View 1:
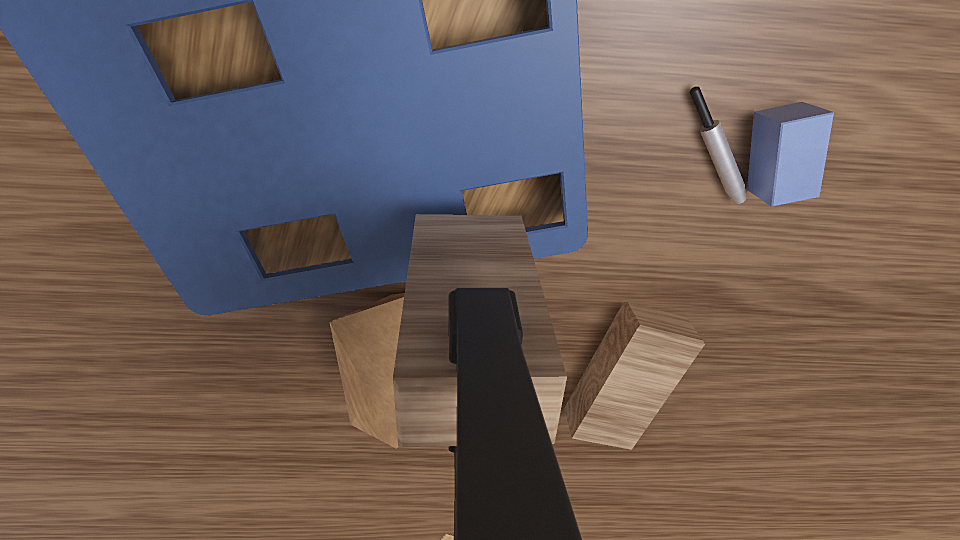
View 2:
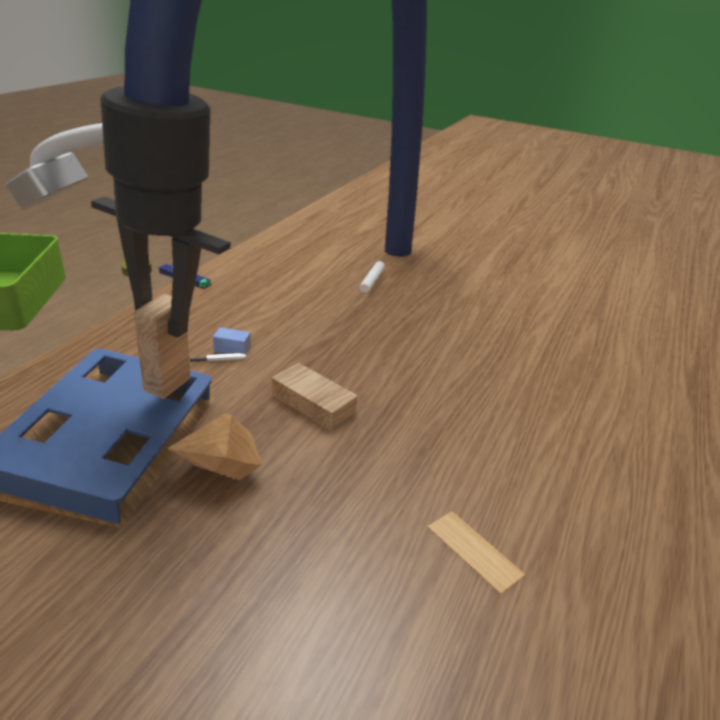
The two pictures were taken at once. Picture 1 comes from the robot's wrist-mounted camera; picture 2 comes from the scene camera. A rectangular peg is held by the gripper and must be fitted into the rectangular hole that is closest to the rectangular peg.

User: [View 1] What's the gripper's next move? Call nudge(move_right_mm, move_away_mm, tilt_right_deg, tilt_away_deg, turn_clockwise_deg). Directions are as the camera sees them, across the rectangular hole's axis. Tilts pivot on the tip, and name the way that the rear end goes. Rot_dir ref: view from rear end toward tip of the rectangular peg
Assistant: nudge(19.6, -1.5, 0, 2, -12)

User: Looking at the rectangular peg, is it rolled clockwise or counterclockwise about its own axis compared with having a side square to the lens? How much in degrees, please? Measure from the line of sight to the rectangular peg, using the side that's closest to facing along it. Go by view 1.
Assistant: clockwise, 5 degrees
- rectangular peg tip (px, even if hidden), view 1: (468, 240)
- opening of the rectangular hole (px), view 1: (515, 209)
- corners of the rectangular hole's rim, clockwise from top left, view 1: (461, 191), (561, 173), (565, 226), (472, 242)
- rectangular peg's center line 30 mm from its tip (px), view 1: (470, 286)
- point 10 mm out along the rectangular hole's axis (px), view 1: (518, 221)
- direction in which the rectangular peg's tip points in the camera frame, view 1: [-0.05, -0.53, 0.84]
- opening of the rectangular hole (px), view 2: (176, 386)
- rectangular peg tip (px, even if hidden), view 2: (167, 385)
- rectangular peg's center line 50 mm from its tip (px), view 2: (162, 338)
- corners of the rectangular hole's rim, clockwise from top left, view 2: (174, 372), (197, 377), (178, 400), (155, 394)
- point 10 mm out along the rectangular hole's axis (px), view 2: (176, 377)
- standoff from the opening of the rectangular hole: 15.1 mm
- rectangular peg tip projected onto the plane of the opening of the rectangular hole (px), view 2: (168, 398)
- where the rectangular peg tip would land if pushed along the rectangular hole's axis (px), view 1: (466, 221)
